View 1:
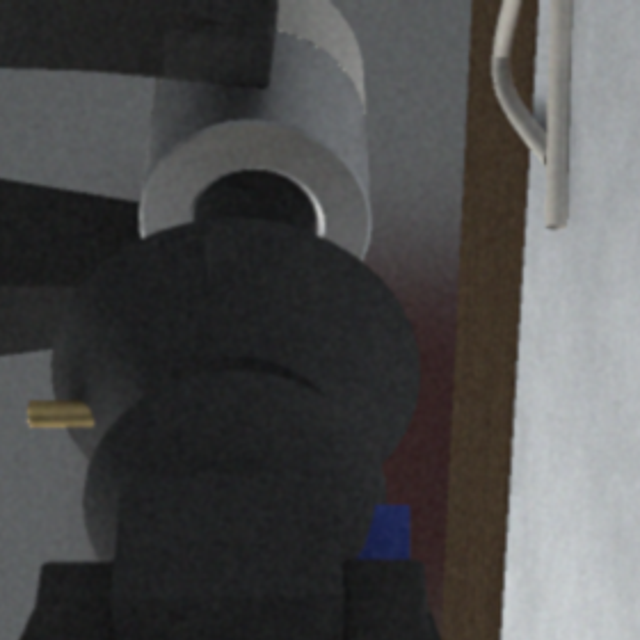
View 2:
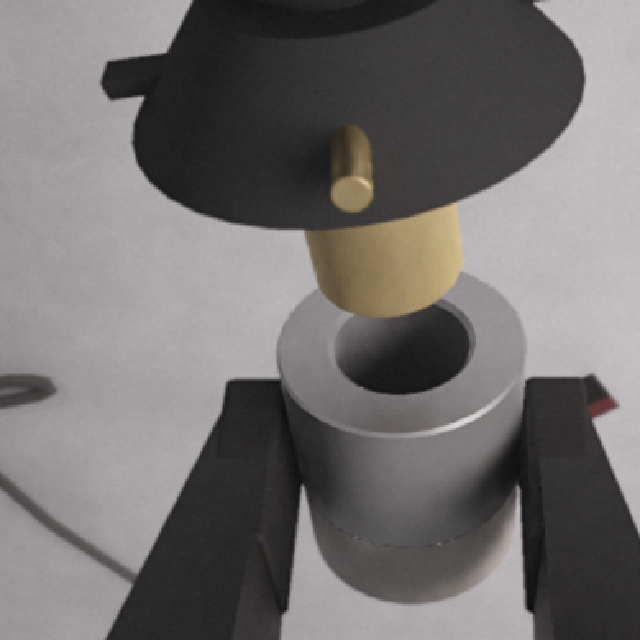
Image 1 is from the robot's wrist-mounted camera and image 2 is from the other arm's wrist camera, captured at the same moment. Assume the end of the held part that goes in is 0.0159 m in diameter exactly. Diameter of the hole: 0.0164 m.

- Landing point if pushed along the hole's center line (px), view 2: [396, 352]
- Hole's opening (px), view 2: [401, 340]

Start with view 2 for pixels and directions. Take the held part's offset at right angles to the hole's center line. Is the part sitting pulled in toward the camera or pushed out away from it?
Pulled in toward the camera, 2 mm.

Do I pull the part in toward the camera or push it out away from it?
Push it out away from the camera, 2 mm.
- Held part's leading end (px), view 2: [390, 270]
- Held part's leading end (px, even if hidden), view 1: [237, 284]
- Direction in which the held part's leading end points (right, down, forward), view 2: [0.11, 0.63, 0.77]
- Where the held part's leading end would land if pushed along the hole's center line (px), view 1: [240, 224]

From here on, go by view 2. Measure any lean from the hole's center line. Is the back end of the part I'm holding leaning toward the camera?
No.
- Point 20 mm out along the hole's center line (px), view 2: [390, 199]
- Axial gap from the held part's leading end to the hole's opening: 12 mm
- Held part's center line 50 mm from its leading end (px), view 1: [235, 566]
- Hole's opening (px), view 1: [255, 228]
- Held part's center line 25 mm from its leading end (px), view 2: [347, 44]
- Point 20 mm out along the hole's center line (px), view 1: [252, 328]

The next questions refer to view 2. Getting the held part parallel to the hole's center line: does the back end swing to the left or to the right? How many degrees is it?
Right, 5 degrees

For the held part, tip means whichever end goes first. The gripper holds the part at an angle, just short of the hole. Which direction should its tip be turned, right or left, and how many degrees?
Left, 5 degrees
